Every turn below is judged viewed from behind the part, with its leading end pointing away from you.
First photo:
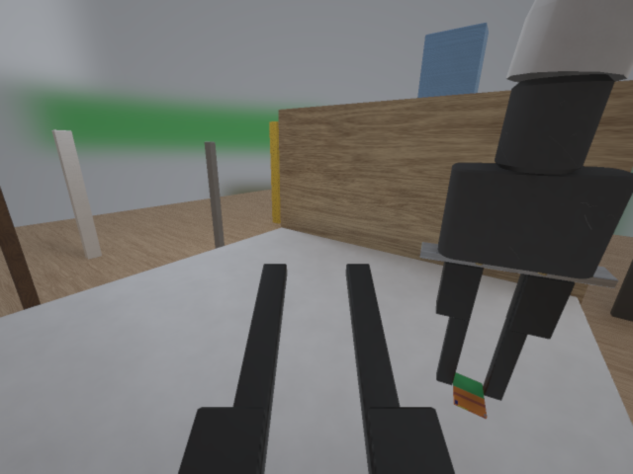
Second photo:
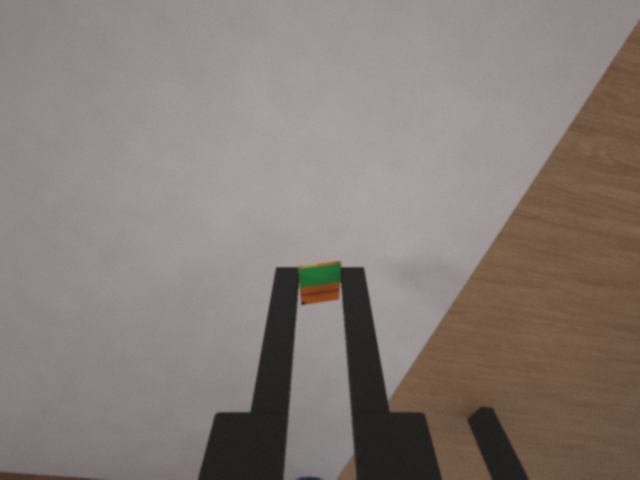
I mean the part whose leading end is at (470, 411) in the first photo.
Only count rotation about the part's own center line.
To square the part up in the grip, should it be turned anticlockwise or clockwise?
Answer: Clockwise

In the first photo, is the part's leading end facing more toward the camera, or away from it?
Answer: Toward

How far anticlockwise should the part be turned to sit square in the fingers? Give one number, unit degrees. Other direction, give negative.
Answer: -10
